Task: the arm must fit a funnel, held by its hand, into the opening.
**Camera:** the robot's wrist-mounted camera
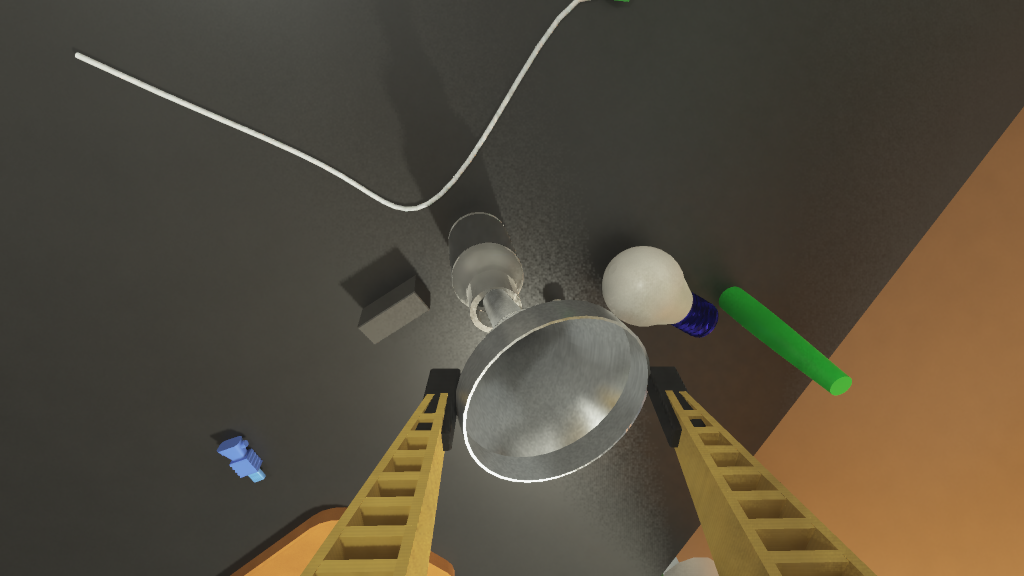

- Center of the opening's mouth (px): (496, 310)
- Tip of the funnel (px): (495, 300)
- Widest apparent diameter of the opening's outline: 40 px
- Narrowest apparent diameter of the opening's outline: 34 px
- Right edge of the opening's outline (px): (515, 305)
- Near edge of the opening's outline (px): (491, 293)
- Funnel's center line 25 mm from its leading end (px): (514, 329)
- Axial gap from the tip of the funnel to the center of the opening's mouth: 2 mm
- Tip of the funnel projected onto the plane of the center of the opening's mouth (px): (495, 299)
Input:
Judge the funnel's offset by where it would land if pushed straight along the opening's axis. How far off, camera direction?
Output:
6 mm too close to the camera.
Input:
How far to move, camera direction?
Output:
6 mm away from the camera.
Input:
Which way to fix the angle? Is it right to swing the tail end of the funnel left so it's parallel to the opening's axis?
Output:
Yes
